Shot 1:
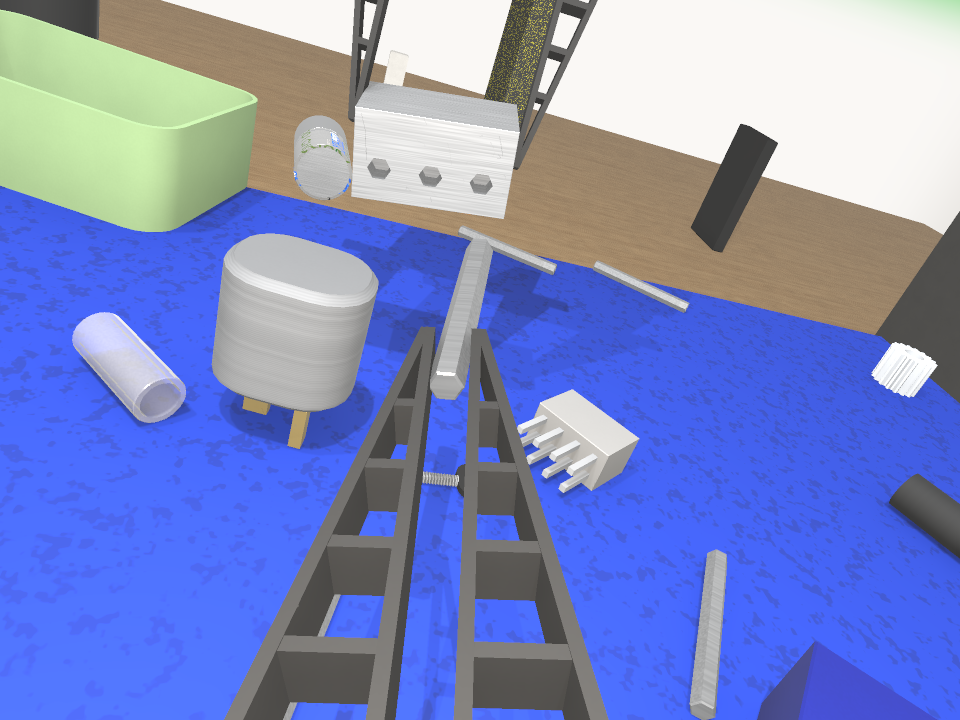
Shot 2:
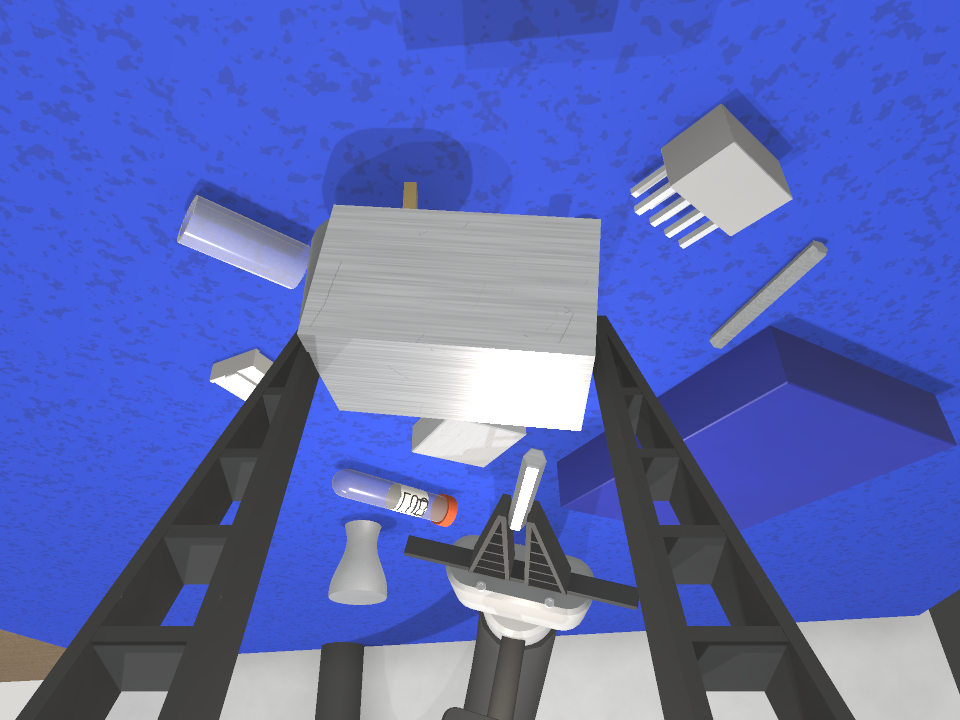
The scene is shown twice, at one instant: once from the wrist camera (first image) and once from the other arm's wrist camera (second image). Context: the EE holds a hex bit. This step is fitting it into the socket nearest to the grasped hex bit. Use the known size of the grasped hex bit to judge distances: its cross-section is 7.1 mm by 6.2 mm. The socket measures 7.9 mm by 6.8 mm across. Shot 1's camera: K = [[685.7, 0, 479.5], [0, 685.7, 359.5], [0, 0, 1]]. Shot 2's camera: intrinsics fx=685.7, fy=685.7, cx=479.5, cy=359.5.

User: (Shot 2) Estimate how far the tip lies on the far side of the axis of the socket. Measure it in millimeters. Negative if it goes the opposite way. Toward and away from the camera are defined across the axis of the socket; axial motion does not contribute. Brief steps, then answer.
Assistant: Shot 2: tip at [535, 458], socket at [542, 350]
Shot 1: tip at [479, 249], socket at [481, 184]
Let g be the gap along the axis, d the offset away from shot 2's camera, and s the offset to the right in shot 2
s ≈ -0.4 mm
In shot 2 it looks 31.8 mm out along the axis: 0.5 g - 0.87 d = 31.8
In shot 1 it looks 16.5 mm out along the axis: 0.36 g + 0.92 d + 0.14 s = 16.5
Solving: g = 56.5 mm, d = -4.1 mm
Answer: -4.1

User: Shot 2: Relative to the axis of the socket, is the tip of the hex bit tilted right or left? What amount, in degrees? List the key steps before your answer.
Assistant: Tip at [535, 458]
50 mm back along its center line: [519, 511]
If it were straight, that would be at [532, 508]
The difference has a component of 13.0 px left
At about 2.8 px/mm, that's 13.0 / 2.8 = 4.6 mm
Its back end leans asin(4.6 / 50) = 5° that way, so its tip points right
Answer: 5° right

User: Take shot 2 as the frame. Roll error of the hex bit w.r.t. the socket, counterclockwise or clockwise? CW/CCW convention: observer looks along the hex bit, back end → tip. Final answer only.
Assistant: Counterclockwise

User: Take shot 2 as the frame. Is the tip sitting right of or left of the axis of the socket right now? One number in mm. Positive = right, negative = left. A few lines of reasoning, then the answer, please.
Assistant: Tip at [535, 458], socket at [542, 350]
Gap along the axis ≈ 56.9 mm
Pushed straight in, it lands at [539, 366]
Its miss has a component of 1.8 px left
Scale that way ≈ 4.47 px/mm
Offset = 1.8 / 4.47 = 0.4 mm
Answer: -0.4
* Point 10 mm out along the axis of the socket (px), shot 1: [480, 195]
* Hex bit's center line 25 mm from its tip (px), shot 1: [469, 292]
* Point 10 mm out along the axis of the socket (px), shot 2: [540, 371]
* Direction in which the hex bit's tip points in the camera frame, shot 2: [0.04, -0.50, -0.86]
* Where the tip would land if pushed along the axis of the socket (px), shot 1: [482, 172]

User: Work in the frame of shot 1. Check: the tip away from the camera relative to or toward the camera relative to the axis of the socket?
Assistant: Toward
